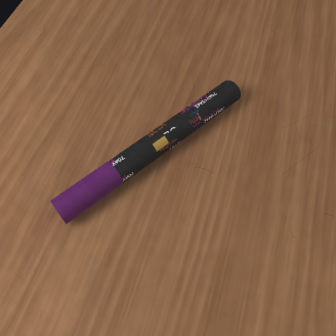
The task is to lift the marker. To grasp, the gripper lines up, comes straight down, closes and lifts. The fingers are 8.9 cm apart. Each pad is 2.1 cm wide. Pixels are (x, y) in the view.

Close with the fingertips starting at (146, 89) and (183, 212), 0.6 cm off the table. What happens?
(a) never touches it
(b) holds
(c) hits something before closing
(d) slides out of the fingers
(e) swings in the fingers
b
